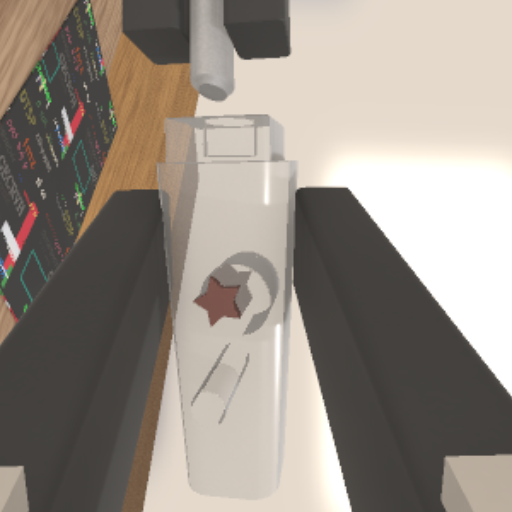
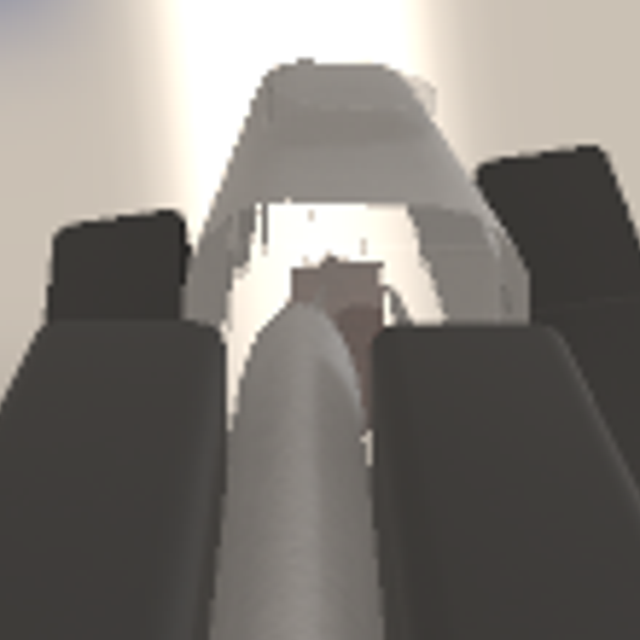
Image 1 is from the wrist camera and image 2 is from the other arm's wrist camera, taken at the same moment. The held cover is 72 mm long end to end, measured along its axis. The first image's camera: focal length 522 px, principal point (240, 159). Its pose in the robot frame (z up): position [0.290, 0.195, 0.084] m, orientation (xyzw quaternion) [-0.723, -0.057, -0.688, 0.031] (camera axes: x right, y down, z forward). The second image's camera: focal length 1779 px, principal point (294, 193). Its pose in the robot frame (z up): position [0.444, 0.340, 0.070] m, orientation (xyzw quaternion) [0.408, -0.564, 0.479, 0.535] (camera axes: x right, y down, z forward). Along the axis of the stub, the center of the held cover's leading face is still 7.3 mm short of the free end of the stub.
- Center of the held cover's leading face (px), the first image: (230, 122)
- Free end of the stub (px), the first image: (213, 93)
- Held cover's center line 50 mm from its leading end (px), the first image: (235, 361)
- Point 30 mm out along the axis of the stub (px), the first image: (214, 231)
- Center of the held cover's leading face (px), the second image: (356, 435)
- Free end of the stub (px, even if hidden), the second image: (298, 429)
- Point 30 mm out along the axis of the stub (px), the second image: (299, 310)
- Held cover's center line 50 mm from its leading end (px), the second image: (337, 212)
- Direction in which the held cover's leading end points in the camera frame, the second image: [0.00, 0.32, -0.95]
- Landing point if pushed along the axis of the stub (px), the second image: (359, 471)
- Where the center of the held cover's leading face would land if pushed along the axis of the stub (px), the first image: (230, 88)
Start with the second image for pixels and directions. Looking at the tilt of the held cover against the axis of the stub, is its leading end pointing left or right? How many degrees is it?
0 degrees
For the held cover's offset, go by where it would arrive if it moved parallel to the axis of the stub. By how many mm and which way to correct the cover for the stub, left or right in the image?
4.1 mm left
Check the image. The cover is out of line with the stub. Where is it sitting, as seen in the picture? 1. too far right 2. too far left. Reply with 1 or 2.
1
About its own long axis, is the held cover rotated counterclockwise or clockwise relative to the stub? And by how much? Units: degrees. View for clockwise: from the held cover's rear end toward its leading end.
Counterclockwise, 2 degrees
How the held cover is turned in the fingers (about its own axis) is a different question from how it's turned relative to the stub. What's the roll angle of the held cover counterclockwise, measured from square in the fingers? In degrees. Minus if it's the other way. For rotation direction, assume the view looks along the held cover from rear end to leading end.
11
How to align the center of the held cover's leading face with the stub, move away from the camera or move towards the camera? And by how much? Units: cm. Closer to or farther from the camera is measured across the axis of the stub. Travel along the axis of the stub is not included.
Towards, 0.32 cm
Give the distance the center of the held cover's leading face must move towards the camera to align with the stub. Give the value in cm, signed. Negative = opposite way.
0.32
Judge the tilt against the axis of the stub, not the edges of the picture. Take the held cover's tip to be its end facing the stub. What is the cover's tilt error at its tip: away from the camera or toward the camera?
The tip is off by 6° away from the camera.
